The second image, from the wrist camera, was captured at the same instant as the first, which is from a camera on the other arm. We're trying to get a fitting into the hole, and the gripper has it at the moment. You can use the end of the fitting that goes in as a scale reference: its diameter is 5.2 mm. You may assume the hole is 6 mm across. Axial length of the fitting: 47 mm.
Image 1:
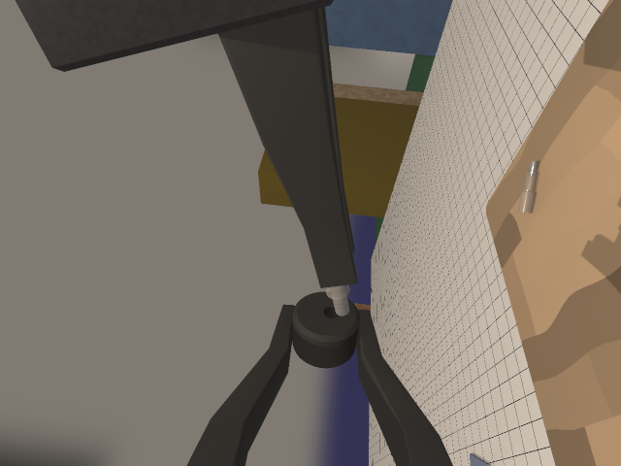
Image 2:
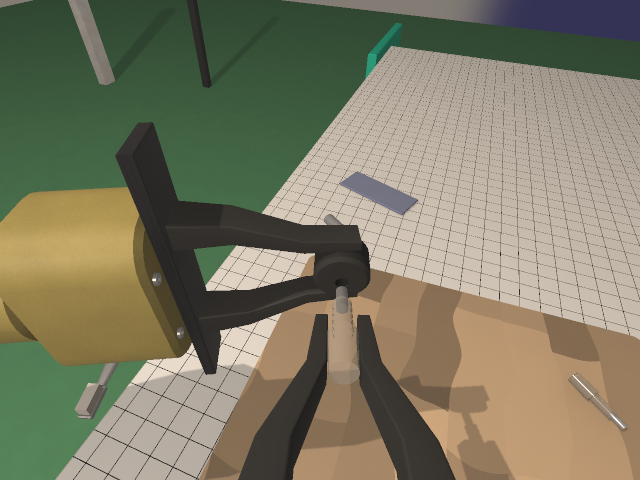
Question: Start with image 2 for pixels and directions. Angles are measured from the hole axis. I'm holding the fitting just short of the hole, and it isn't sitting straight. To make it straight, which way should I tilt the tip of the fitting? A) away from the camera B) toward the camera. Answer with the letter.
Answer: B

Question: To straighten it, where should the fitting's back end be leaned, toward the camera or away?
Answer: It should be leaned away from the camera.

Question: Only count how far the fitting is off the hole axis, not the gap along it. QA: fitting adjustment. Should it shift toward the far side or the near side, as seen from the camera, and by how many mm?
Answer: Near side, 3.8 mm
